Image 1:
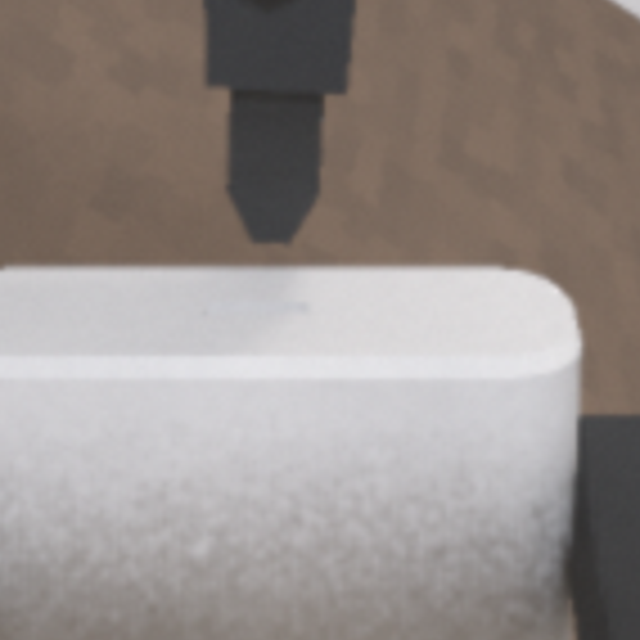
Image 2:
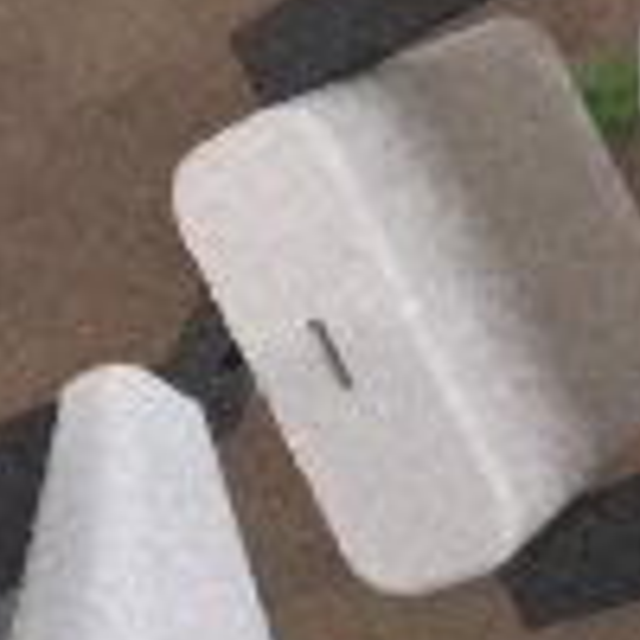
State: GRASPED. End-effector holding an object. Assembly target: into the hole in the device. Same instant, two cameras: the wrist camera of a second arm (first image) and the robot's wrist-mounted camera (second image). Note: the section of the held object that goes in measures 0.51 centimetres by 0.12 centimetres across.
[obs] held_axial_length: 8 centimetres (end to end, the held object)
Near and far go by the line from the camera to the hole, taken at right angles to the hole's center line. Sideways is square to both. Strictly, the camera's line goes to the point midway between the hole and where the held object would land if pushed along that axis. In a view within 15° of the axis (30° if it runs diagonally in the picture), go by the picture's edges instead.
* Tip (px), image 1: (271, 242)
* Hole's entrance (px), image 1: (257, 308)
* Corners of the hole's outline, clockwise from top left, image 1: (207, 302), (308, 302), (308, 313), (205, 313)
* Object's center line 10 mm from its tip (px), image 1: (278, 64)
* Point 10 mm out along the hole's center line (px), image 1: (253, 125)
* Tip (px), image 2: (239, 388)
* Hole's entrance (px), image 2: (328, 355)
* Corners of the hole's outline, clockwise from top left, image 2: (302, 324), (320, 316), (355, 386), (337, 394)
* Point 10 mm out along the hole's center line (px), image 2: (260, 398)
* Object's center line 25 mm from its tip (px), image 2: (29, 488)
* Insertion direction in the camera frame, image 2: [0.60, -0.30, 0.74]
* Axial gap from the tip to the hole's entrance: 1 mm
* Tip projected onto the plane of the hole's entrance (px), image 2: (247, 384)
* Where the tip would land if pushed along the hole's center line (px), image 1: (271, 261)
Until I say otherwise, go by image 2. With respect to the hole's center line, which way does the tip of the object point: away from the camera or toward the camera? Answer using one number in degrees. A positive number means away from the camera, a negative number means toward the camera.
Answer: -1
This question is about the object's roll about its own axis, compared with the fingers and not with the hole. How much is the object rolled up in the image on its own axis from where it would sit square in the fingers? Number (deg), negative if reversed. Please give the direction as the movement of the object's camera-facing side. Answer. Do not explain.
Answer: 0
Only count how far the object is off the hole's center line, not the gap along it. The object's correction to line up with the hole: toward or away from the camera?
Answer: Toward
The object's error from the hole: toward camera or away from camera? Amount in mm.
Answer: Away from camera, 7 mm.
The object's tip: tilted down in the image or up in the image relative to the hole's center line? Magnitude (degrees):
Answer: Down, 3 degrees
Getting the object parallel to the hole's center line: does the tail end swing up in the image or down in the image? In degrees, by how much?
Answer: Down, 3 degrees
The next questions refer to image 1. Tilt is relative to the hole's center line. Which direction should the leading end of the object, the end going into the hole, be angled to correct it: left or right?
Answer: right
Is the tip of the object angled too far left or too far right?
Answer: Too far left
